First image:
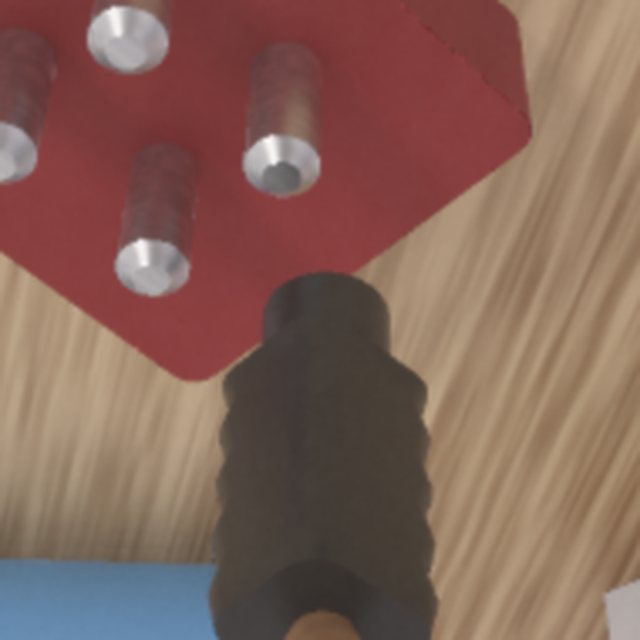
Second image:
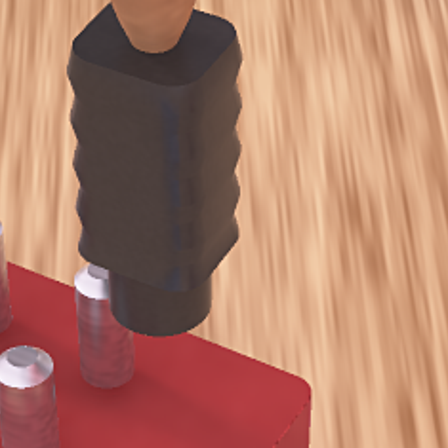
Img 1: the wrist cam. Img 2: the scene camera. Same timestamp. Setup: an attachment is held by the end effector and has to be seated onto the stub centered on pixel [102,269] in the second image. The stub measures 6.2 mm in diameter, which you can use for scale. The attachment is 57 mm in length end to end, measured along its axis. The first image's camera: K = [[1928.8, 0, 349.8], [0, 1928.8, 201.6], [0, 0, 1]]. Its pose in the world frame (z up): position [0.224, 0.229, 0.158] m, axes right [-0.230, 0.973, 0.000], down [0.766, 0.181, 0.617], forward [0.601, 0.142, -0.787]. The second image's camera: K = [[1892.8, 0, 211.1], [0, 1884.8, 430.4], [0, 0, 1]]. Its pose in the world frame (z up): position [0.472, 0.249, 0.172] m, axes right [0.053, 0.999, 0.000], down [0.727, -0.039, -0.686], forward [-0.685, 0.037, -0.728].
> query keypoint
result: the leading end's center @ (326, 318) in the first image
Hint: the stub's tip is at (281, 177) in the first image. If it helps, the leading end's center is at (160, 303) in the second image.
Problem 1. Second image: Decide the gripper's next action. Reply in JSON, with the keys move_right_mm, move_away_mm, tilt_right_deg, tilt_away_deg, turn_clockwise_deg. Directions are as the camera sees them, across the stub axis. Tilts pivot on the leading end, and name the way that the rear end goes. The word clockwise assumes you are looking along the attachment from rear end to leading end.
{"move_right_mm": -6.1, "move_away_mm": 10.3, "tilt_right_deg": 0, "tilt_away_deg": 0, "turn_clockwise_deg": 0}
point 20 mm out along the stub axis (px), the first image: (274, 344)
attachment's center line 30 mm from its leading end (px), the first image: (323, 600)
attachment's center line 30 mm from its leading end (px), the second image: (155, 64)
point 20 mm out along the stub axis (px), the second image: (93, 122)
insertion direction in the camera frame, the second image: [0.00, 0.69, 0.73]
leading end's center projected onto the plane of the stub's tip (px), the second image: (161, 332)
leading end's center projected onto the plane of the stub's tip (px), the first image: (326, 285)
